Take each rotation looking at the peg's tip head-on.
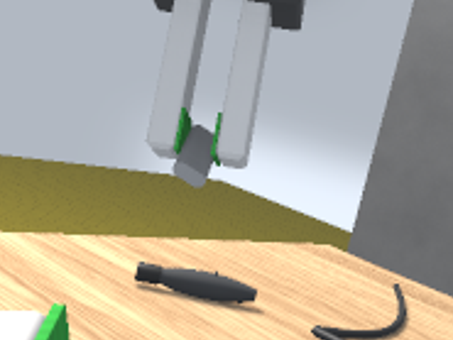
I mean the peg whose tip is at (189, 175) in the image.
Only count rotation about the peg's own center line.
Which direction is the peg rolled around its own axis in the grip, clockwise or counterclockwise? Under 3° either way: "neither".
Clockwise
